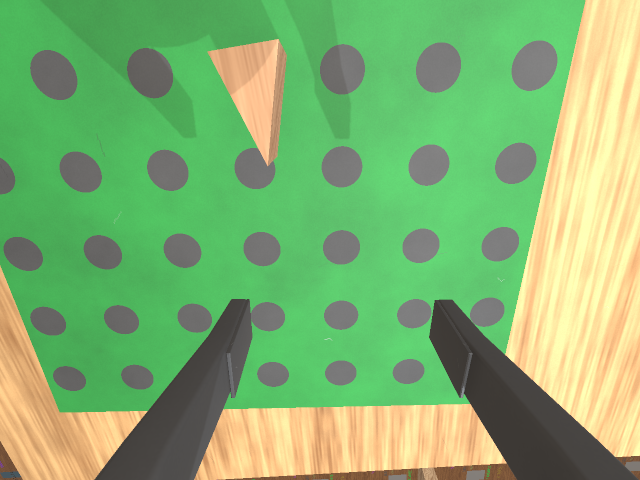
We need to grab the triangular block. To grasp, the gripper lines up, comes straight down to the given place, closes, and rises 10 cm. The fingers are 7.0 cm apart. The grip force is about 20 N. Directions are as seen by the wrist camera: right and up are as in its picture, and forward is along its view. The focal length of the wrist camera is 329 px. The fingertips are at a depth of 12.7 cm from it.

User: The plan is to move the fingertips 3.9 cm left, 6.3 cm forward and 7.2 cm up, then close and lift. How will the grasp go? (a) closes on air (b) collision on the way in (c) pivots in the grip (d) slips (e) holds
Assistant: e
